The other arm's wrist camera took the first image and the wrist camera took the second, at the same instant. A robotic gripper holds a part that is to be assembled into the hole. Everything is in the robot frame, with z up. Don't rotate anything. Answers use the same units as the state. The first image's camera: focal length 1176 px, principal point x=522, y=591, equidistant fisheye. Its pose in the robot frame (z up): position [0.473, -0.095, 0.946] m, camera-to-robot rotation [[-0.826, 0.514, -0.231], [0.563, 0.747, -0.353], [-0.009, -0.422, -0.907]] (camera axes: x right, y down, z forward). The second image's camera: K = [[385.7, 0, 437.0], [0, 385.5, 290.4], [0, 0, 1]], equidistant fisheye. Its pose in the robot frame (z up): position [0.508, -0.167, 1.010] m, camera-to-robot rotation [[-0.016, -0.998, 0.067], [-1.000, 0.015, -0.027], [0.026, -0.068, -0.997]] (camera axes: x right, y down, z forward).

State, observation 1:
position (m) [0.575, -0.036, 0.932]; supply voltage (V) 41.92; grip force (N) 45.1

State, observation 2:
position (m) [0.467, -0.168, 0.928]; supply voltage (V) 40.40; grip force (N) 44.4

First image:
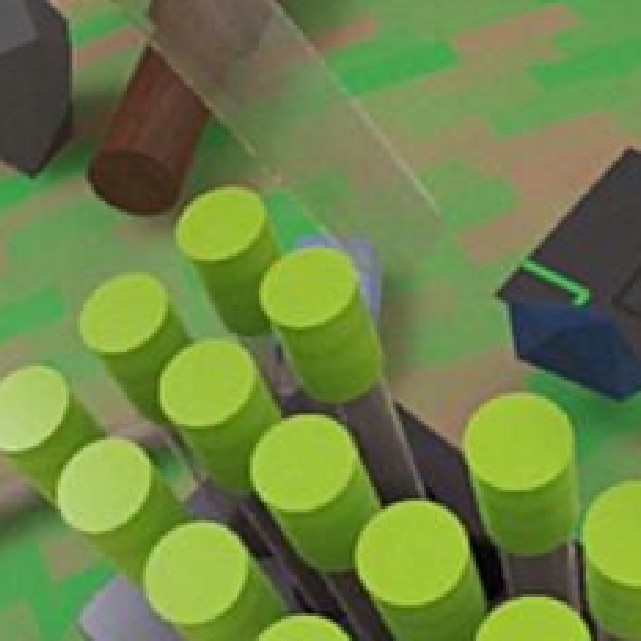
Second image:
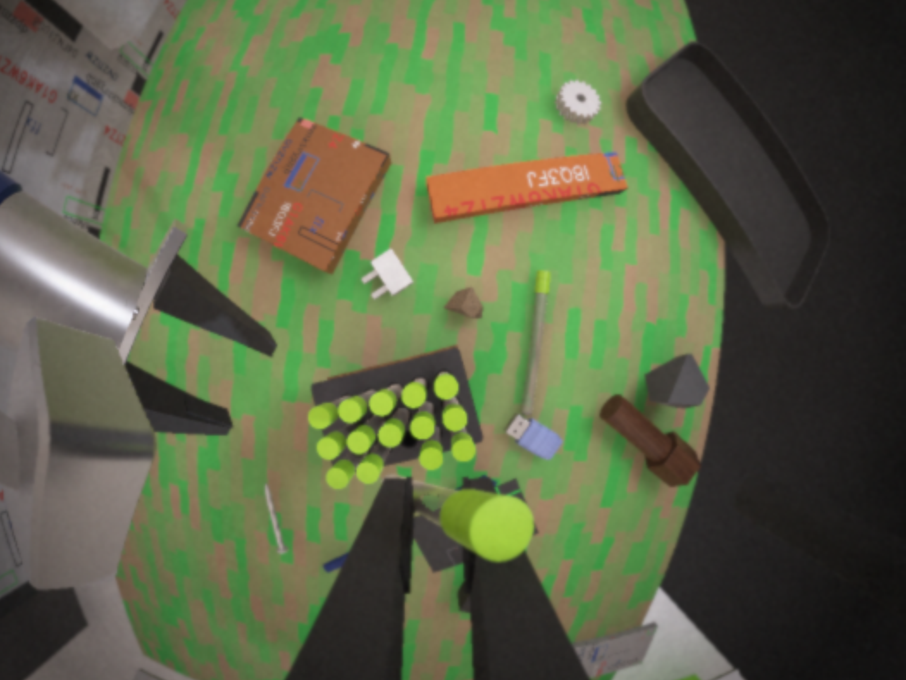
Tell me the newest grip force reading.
44.4 N
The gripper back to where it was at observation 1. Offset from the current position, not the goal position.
[0.108, 0.132, 0.004]
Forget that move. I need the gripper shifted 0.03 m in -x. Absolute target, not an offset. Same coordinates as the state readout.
[0.437, -0.168, 0.928]
